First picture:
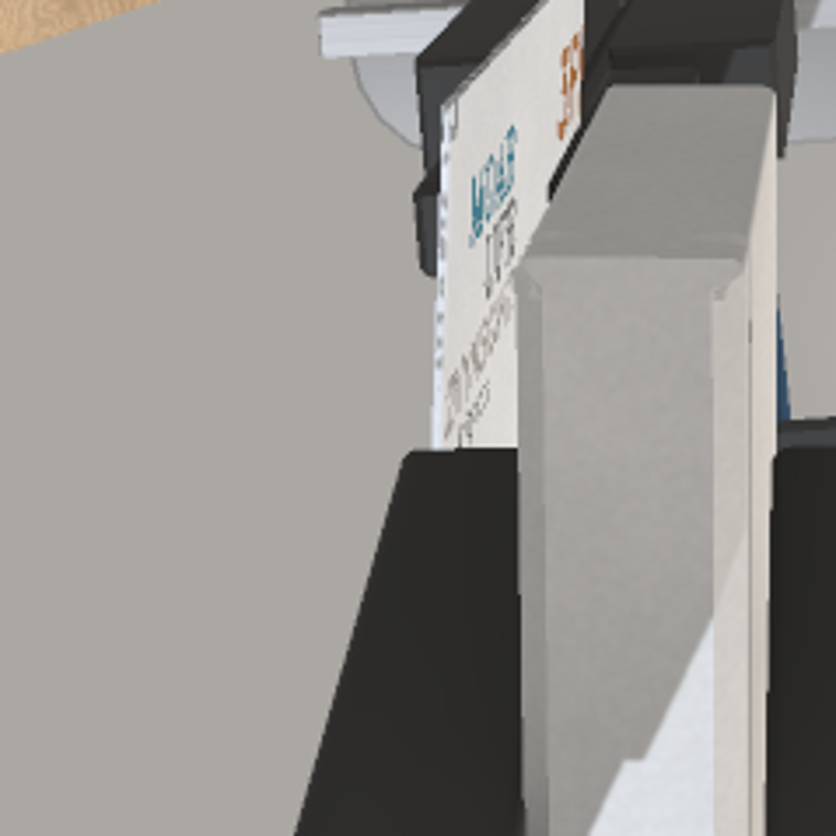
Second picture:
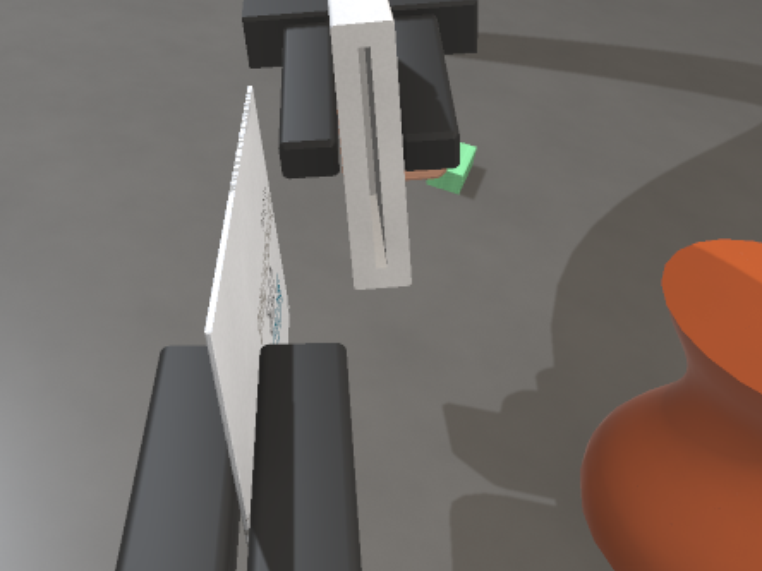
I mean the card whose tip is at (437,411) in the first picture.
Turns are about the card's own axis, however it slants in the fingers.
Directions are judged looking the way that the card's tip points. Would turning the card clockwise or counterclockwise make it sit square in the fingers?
clockwise
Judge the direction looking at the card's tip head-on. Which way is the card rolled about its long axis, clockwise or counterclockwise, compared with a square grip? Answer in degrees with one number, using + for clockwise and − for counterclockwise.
6
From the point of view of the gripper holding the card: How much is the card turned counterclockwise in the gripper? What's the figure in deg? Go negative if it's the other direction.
6
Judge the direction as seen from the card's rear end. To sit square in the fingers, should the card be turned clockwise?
yes
